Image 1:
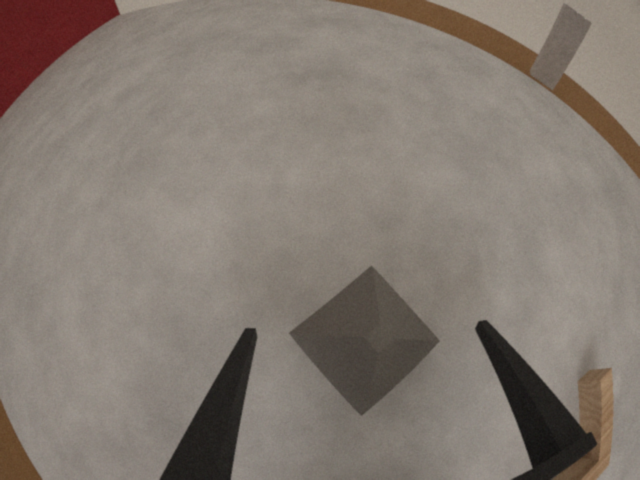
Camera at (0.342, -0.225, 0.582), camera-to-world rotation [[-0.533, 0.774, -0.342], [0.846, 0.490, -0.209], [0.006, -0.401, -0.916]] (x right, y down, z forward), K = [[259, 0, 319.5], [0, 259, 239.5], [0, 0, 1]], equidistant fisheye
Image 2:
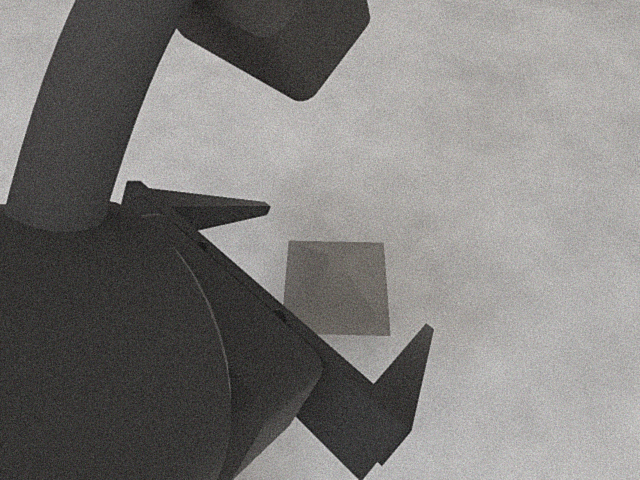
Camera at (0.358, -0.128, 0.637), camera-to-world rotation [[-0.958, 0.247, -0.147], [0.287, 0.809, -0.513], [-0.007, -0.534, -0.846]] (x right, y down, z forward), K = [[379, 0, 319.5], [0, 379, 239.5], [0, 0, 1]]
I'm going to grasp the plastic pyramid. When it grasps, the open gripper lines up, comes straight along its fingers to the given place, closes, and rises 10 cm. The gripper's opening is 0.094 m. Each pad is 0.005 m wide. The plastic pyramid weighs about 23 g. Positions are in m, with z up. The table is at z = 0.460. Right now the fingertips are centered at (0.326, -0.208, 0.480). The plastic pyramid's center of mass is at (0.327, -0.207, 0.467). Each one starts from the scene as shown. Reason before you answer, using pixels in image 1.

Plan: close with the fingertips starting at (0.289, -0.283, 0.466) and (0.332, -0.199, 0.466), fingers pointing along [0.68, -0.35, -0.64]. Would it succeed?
Open fingertips: (279, 197) and (379, 357)
Their height above the table: 0.006 m
Way in: a finger hits the plastic pyramid at (412, 339).
Answer: No.

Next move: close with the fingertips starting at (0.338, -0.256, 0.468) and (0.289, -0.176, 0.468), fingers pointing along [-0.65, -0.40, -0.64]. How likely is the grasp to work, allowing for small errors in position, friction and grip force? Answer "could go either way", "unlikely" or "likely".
Open fingertips: (264, 301) and (460, 298)
Their height above the table: 0.008 m
Way in: clear.
The fingers overlap it by 0.027 m from their tips.
They meet a corner or a slope.
That's too steep for friction to hold.
Answer: unlikely
